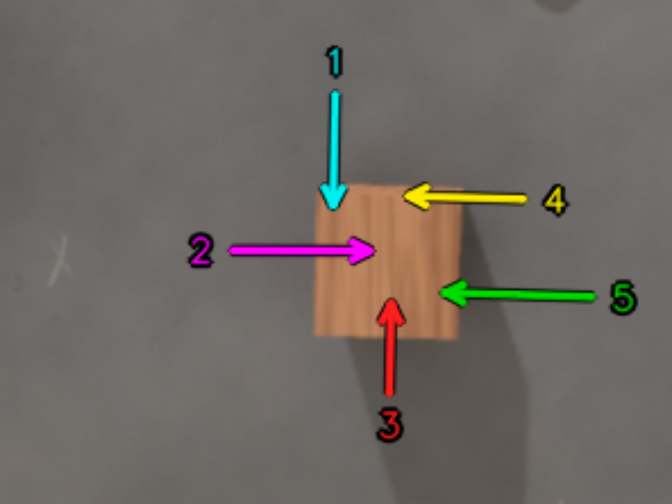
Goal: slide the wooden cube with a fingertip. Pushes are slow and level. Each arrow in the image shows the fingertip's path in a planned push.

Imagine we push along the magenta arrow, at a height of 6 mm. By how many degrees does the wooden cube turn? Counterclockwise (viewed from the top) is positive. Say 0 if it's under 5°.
0
